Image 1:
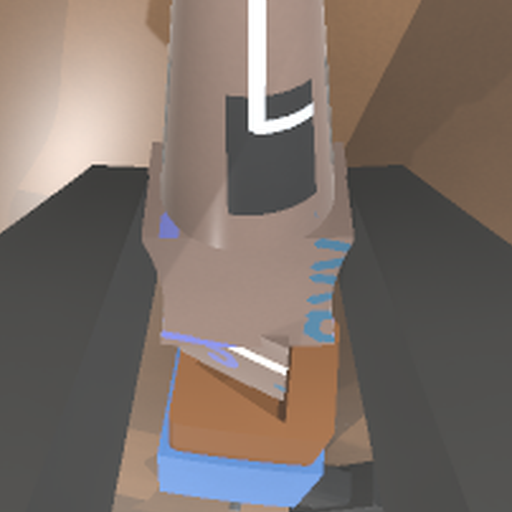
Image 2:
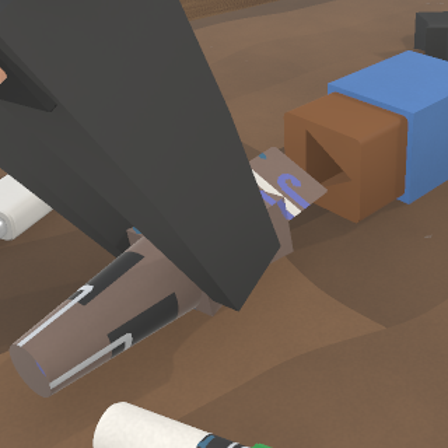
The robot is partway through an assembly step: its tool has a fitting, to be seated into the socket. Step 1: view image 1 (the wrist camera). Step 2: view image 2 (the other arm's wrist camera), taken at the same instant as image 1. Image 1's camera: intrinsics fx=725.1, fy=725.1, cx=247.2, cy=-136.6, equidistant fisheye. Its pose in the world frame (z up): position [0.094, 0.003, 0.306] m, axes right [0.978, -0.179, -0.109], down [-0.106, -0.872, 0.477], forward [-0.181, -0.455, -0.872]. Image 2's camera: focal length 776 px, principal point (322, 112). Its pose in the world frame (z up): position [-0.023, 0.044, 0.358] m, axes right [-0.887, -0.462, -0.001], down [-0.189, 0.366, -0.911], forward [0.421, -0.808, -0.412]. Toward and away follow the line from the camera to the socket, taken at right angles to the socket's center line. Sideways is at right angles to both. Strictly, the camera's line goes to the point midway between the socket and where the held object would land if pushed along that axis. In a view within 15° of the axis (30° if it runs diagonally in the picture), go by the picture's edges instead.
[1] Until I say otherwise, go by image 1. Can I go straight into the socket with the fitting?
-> No. Swing the fitting's tail end 5.8° to the right and 3.1° toward the viewer, pivoting on its tip. Roll it 6.1° clockwise, as seen from its tail end. Move the fitting 3 mm to the right and 2 mm away from the viewer. Then guide it straight in.
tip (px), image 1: (247, 353)
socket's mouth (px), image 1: (258, 371)
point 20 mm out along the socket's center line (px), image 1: (270, 329)
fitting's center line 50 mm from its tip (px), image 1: (247, 165)
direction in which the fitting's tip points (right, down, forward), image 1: [0.00, 0.91, 0.42]
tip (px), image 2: (295, 181)
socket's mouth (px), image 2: (320, 166)
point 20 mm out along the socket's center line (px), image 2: (269, 193)
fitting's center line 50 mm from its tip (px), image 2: (153, 283)
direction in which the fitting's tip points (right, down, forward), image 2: [0.61, -0.39, 0.69]
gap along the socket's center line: 13 mm
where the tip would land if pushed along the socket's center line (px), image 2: (328, 164)
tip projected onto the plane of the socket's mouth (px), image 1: (241, 377)
